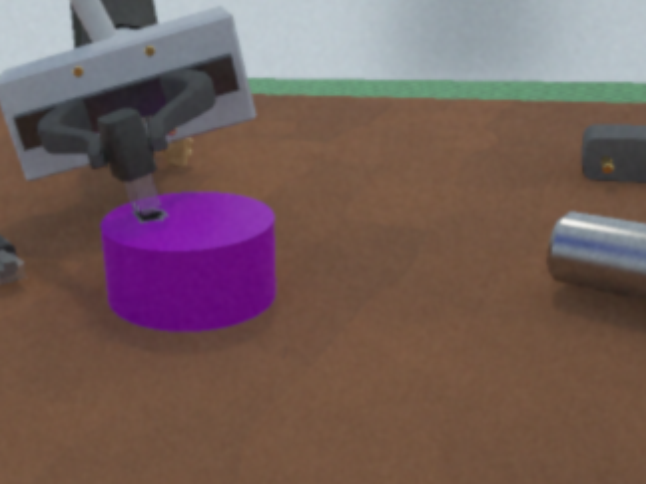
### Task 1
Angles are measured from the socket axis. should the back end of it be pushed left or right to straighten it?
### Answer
right

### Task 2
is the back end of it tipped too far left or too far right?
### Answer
left
